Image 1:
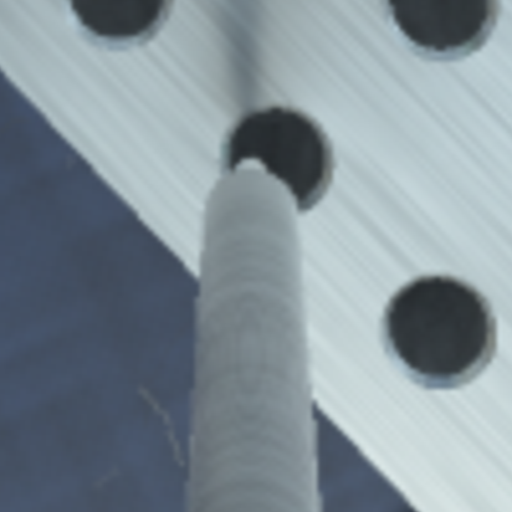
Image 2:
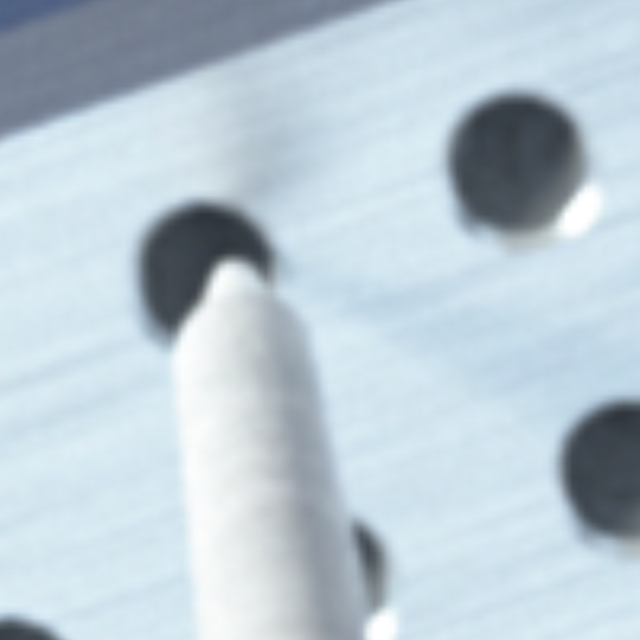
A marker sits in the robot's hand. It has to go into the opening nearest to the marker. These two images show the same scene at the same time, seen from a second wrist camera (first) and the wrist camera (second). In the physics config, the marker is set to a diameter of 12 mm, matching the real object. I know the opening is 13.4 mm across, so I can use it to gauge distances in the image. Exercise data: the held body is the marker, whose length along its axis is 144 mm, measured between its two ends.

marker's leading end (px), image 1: [250, 157]
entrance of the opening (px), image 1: [276, 161]
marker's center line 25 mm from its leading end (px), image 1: [251, 237]
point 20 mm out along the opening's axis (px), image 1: [282, 232]
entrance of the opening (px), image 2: [207, 280]
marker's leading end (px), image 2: [231, 257]
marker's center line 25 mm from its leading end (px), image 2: [250, 389]
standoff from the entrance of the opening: 1 mm
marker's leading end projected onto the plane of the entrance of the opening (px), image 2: [231, 251]
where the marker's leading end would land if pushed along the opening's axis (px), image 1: [250, 153]

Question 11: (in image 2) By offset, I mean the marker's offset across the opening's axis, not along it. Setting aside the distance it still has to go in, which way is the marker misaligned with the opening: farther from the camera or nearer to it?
Nearer

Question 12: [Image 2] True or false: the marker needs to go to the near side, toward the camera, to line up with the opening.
False

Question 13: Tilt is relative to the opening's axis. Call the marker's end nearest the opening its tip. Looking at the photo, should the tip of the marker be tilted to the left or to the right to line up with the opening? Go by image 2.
To the right.

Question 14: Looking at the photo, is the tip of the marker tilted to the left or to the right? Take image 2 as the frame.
To the left.

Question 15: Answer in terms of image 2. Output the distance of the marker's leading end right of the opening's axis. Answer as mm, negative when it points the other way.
+2

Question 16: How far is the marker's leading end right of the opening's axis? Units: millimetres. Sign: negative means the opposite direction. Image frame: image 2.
+2

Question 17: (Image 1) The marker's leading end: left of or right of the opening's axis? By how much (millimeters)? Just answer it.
3 mm left

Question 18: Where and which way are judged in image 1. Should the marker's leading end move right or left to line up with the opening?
right
